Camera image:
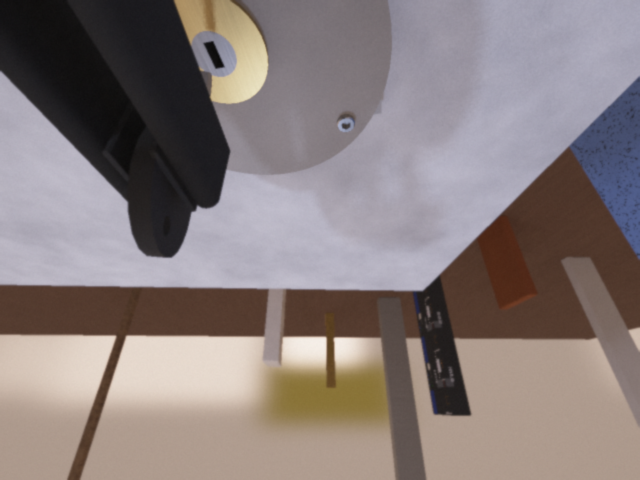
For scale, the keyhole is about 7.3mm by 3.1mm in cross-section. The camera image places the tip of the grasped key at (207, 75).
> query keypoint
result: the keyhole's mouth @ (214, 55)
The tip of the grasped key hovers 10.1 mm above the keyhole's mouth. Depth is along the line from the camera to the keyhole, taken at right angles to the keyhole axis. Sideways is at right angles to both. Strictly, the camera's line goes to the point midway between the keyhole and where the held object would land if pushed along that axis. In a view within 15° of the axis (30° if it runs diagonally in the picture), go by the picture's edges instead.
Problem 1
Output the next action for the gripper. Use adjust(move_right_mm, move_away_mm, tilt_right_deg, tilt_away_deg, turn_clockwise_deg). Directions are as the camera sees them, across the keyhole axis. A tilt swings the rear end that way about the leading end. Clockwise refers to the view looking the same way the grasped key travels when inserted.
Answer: adjust(0.1, -0.1, 0, 0, -22)
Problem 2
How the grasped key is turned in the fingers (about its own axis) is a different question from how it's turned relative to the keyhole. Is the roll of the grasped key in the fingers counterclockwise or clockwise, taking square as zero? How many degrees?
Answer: clockwise, 13°
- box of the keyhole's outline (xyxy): [203, 40, 225, 68]
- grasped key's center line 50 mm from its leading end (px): (154, 232)
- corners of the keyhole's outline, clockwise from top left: (203, 42), (213, 40), (225, 67), (215, 68)
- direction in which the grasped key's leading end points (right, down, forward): [0.00, -0.86, 0.50]
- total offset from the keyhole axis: 0.1 mm
